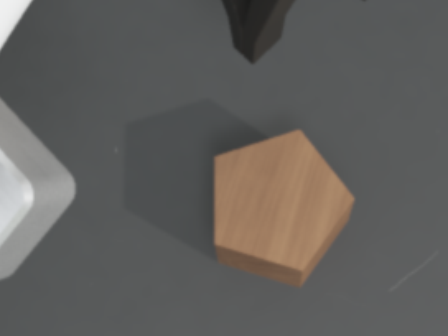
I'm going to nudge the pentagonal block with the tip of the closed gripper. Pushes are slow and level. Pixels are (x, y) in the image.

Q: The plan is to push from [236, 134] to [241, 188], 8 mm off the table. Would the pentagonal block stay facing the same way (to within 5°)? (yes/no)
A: no
